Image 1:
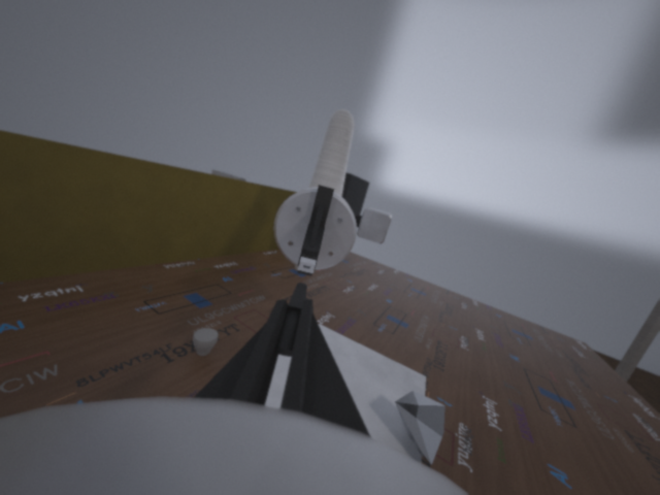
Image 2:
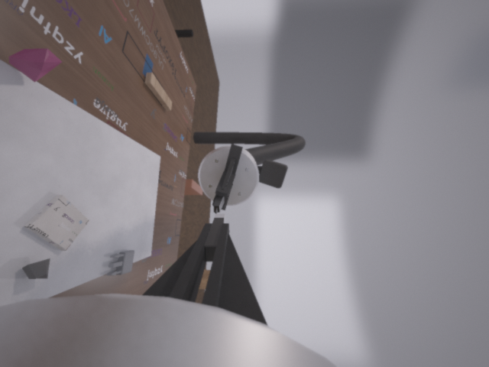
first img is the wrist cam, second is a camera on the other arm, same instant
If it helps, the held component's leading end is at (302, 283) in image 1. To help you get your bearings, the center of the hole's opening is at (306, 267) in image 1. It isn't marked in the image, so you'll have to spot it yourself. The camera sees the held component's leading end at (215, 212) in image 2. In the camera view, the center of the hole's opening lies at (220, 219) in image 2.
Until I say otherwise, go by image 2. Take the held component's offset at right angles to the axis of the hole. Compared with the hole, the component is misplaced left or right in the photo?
Left
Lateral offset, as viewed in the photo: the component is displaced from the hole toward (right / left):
Left
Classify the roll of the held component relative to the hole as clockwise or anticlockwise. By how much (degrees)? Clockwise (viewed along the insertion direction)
Hard to tell from this view: probably between 24 degrees clockwise and 12 degrees anticlockwise. I'd look again from closer, or from another side.
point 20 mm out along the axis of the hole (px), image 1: (303, 281)
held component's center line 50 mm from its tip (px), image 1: (286, 344)
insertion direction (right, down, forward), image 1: [0.00, -0.28, 0.96]
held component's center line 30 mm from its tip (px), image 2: (220, 198)
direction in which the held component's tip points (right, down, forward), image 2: [0.00, 0.26, -0.96]
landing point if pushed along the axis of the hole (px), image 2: (212, 219)
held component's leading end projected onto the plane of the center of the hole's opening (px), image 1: (304, 275)
